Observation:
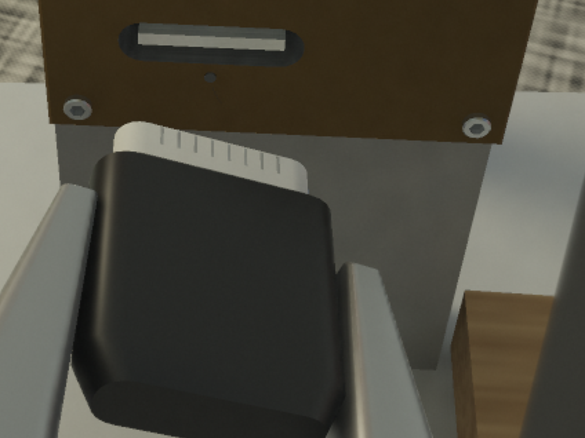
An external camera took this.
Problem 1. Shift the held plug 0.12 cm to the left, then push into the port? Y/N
No. Swing the held plug's back end 2° to the left, pivoting on its tip. Twist it 18° anticlockwise, as seen from its back end. Then make that move, and slide it straight in.
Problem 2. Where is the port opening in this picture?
(211, 45)
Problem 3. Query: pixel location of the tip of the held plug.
(211, 157)
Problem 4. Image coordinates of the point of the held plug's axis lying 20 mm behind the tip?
(211, 259)
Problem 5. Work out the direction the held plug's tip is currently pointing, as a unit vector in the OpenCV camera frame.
[0.00, -0.71, 0.71]
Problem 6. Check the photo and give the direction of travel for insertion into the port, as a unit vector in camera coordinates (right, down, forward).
[0.04, -0.70, 0.71]
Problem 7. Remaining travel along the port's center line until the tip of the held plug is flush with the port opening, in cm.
2.56 cm
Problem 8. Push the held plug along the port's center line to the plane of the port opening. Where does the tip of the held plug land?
(218, 47)
